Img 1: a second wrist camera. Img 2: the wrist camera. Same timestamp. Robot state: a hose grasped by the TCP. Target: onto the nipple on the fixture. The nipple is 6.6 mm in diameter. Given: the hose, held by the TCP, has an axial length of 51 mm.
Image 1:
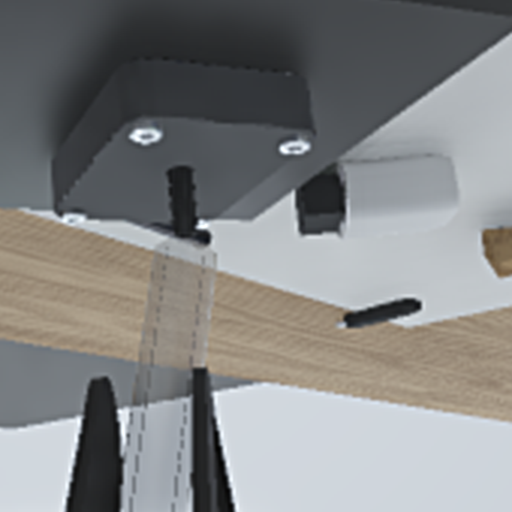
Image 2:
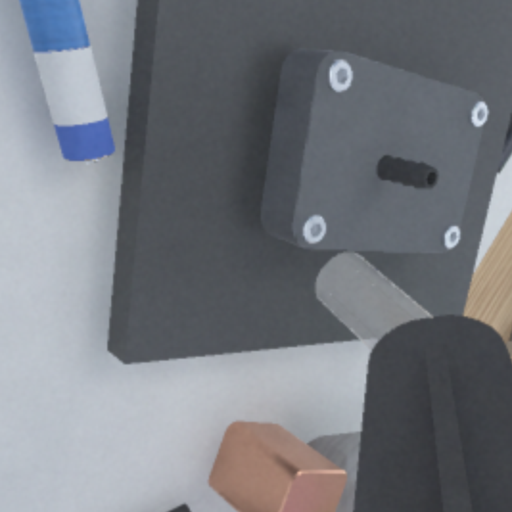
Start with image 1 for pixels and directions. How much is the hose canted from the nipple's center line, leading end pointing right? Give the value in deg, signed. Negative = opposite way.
12

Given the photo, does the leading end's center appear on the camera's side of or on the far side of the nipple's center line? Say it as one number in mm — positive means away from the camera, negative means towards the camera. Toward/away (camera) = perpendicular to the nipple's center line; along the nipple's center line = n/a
-46

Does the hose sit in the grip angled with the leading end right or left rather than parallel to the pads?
Right

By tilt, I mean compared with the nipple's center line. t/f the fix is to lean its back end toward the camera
false

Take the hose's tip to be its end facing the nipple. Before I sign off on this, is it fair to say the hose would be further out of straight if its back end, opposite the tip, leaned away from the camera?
No
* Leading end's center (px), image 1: (186, 252)
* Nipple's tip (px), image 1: (186, 235)
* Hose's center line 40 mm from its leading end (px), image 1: (156, 472)
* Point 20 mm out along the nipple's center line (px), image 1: (194, 318)
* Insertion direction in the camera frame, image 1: [-0.07, -0.94, 0.33]
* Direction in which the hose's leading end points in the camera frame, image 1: [0.15, -0.89, 0.44]
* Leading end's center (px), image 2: (339, 277)
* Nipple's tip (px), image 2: (431, 178)
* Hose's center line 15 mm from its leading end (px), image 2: (386, 320)
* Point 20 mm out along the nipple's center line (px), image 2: (497, 194)
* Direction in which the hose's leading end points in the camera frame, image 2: [-0.58, -0.55, 0.60]
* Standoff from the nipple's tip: 18 mm
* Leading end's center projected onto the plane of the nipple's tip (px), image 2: (283, 254)
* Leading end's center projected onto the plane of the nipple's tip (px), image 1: (177, 161)

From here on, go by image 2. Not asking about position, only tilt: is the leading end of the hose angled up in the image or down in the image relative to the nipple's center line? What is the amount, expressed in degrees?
Up, 14 deg

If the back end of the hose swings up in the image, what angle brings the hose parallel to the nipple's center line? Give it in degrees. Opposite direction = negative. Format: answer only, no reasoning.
14

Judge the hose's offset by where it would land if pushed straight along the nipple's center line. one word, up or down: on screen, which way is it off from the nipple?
down

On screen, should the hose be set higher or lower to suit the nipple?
higher

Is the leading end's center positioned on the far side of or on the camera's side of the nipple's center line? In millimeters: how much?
Camera's side, 38 mm
